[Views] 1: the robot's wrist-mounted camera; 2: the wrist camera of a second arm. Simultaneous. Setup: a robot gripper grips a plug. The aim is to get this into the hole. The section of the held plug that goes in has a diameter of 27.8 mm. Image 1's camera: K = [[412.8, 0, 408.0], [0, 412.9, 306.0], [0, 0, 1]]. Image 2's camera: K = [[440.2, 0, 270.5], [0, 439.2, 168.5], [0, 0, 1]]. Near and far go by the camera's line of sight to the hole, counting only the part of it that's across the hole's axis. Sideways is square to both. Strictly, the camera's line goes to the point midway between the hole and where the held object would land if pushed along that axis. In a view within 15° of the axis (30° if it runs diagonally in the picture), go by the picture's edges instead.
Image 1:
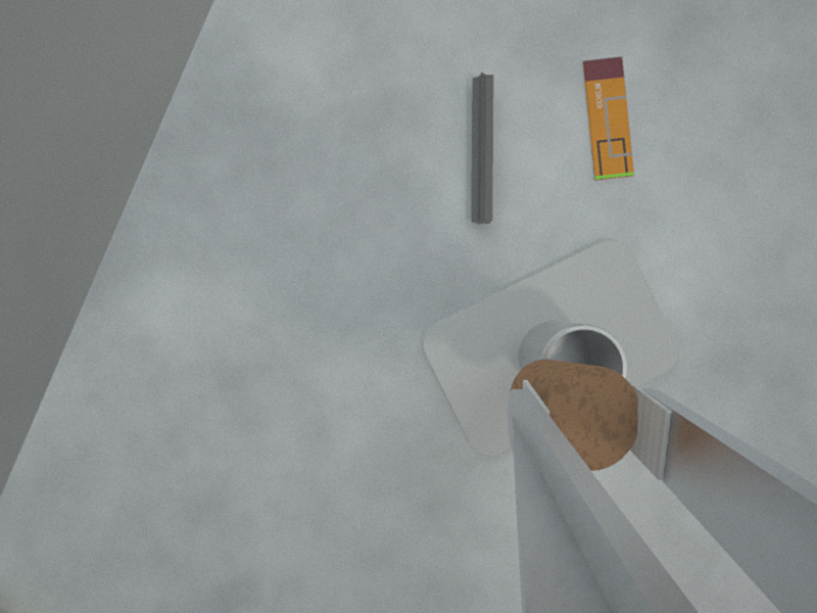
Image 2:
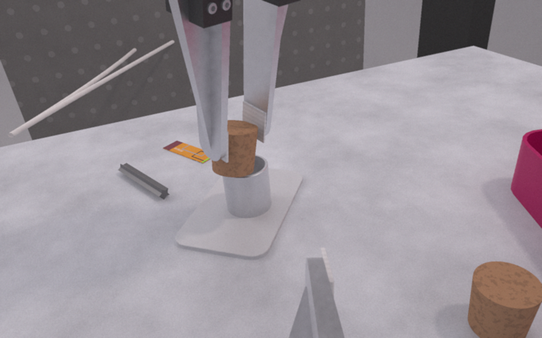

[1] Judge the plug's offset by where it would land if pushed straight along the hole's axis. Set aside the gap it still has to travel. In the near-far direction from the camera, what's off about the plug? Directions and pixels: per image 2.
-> It's too near the camera.

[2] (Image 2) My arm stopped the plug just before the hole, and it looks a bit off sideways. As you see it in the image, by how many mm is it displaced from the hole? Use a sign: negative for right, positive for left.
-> +7.7 mm

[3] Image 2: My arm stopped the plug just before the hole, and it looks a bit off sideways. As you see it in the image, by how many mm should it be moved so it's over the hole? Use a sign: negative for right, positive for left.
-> -7.7 mm

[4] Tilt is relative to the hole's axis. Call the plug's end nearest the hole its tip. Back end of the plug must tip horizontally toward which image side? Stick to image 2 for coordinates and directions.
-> Left

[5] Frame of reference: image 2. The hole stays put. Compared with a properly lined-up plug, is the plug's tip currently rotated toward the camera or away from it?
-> The tip is rotated 7° toward the camera.
